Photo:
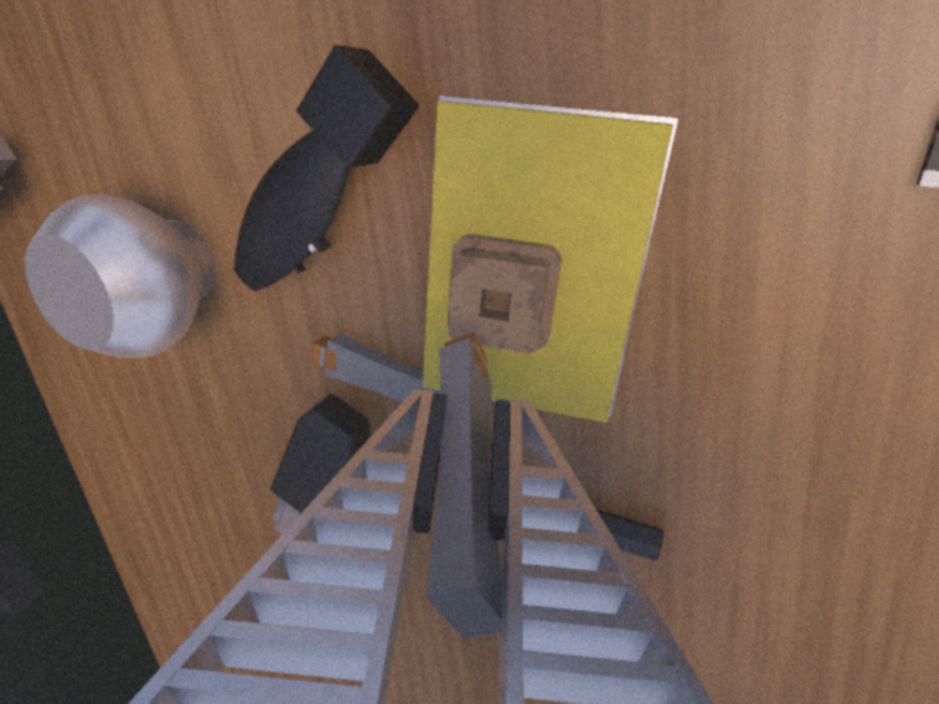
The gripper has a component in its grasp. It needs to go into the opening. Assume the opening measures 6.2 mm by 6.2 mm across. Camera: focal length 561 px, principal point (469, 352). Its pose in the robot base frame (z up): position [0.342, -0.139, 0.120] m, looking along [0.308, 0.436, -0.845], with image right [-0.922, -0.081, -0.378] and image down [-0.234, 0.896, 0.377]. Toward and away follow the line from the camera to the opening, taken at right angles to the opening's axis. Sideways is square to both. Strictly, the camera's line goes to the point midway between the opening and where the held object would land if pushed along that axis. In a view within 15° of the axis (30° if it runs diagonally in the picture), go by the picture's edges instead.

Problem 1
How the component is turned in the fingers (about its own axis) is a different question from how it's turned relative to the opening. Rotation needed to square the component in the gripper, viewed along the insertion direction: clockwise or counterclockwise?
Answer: Clockwise

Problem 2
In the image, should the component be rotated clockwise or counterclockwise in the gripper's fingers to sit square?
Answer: clockwise

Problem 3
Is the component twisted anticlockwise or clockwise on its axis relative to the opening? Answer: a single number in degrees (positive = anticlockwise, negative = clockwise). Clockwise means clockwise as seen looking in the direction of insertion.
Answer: 26

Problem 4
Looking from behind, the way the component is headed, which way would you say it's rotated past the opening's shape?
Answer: Counterclockwise.

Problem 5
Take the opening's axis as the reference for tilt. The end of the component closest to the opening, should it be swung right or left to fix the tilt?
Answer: It should be swung right.

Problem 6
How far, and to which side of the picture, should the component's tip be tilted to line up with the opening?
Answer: 19° to the right

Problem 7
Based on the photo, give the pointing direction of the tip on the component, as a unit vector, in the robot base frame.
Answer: [0.40, -0.21, -0.89]

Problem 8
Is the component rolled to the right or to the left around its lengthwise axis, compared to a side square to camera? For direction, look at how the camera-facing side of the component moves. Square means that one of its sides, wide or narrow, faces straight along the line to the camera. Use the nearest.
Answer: left

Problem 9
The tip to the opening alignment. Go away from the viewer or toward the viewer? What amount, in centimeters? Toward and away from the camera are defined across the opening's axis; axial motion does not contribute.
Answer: 0.51 cm toward

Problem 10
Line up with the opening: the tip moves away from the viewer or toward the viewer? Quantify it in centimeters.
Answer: 0.51 cm toward

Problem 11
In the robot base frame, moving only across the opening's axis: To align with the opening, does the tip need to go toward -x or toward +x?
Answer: -x

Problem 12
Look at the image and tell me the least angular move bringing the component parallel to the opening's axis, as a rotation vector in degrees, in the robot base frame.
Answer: [12, 15, 2]

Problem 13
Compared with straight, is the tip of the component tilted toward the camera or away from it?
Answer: The tip is tilted 6° toward the camera.

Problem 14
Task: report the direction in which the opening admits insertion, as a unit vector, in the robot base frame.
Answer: [0.15, 0.00, -0.99]
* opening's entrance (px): (495, 305)
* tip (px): (465, 348)
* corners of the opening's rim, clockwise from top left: (481, 288), (512, 293), (508, 321), (479, 316)
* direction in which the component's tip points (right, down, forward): [-0.01, -0.62, 0.79]
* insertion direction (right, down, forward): [0.23, -0.41, 0.88]
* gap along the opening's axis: 1.27 cm
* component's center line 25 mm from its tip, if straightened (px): (424, 417)
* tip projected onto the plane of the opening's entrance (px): (480, 323)
